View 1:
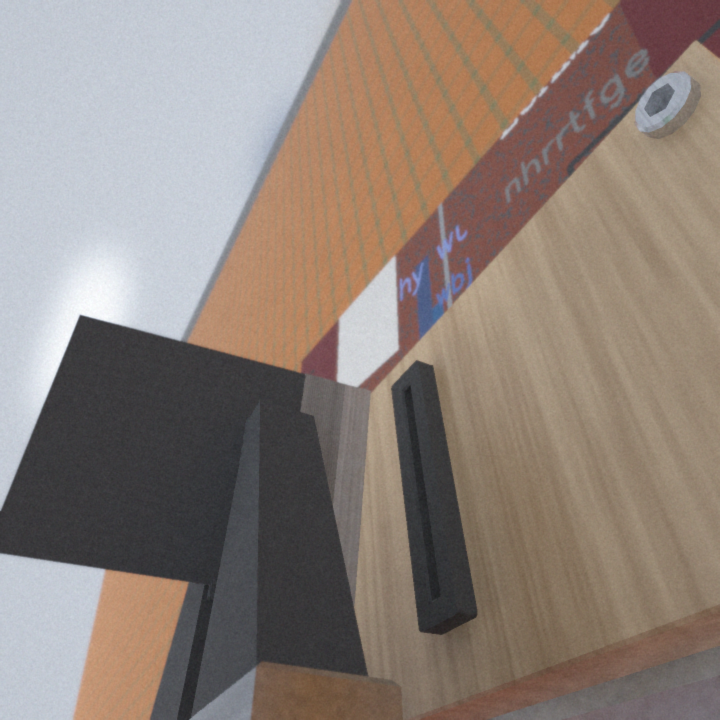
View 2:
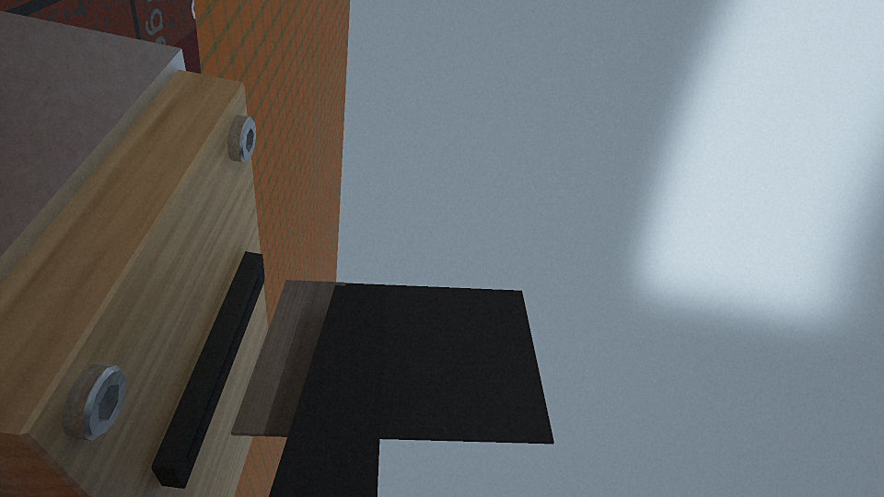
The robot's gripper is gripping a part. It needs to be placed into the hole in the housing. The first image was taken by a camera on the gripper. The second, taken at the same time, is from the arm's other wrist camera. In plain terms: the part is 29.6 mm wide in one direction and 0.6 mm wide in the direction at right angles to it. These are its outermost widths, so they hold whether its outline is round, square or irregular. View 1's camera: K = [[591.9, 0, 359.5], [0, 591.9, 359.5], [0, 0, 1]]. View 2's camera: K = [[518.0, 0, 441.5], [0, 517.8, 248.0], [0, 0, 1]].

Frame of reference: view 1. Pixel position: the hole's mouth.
(418, 479)
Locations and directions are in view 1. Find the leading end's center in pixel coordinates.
(362, 488)
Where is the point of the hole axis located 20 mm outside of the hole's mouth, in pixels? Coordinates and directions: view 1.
(278, 444)
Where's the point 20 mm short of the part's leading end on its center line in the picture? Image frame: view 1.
(213, 456)
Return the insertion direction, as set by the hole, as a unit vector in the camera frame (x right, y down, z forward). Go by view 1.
[0.87, 0.29, 0.41]
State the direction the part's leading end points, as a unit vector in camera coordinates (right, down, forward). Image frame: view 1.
[0.92, 0.26, 0.28]
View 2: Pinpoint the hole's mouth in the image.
(228, 356)
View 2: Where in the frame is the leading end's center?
(263, 345)
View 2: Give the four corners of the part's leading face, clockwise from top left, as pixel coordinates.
(285, 282), (285, 285), (233, 430), (232, 427)
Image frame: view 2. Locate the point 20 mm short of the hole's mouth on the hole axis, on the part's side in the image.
(359, 376)
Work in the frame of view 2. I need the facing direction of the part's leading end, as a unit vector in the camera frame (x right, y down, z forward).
[-1.00, -0.05, -0.05]
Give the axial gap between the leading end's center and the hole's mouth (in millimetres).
6
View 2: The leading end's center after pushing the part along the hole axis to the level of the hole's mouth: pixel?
(224, 339)
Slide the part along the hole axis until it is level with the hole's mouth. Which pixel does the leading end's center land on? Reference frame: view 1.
(397, 496)
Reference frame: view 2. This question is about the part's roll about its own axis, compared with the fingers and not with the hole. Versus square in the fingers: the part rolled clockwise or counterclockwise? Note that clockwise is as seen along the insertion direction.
Clockwise
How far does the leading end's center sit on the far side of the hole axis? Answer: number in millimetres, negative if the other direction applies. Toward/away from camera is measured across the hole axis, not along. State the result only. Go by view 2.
-4
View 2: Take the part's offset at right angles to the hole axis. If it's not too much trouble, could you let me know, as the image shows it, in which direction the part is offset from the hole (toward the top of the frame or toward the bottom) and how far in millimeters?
Toward the top of the frame, 2 mm
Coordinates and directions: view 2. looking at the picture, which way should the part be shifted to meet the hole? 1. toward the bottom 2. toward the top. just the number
1
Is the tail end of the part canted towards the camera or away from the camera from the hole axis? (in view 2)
Towards
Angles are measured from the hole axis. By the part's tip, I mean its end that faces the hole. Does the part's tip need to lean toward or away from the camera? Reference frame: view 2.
It needs to lean toward the camera.
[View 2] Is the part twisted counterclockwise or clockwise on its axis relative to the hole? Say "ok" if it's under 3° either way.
Clockwise
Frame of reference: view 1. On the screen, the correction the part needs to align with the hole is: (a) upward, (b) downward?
(a) upward
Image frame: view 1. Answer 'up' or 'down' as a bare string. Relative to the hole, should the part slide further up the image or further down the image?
up
